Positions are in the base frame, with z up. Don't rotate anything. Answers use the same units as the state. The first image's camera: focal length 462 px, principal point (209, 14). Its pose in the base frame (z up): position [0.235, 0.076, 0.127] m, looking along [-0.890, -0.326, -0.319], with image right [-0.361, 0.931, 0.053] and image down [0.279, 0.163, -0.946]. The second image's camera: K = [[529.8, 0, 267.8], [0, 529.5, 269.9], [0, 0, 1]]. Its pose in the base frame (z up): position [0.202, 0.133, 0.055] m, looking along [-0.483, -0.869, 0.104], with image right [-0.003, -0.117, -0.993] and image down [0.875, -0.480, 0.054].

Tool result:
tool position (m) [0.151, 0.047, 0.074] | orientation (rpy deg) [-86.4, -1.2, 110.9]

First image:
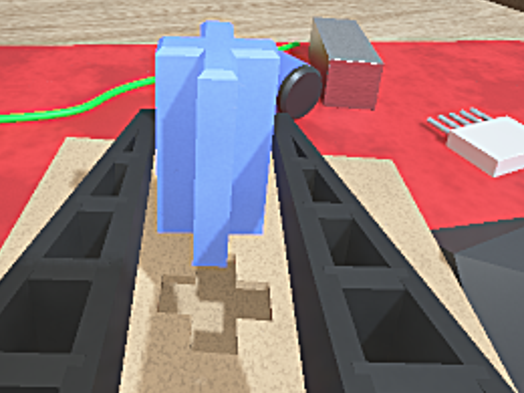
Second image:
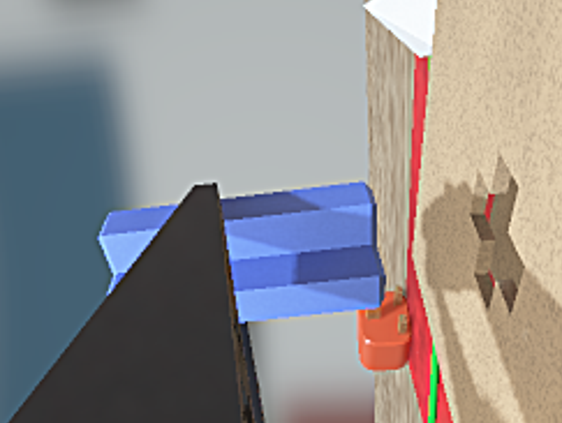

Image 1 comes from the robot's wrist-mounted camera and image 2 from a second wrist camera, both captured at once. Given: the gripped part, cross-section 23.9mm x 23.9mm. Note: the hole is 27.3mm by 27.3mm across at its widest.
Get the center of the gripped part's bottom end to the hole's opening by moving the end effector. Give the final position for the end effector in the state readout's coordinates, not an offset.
[0.152, 0.050, 0.054]

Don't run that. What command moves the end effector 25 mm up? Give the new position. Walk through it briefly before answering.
Now at [0.151, 0.047, 0.074]
Move by [0.000, 0.000, 0.025]
x: 0.151 + 0.000 = 0.151
y: 0.047 + 0.000 = 0.047
z: 0.074 + 0.025 = 0.099
Final answer: [0.151, 0.047, 0.099]
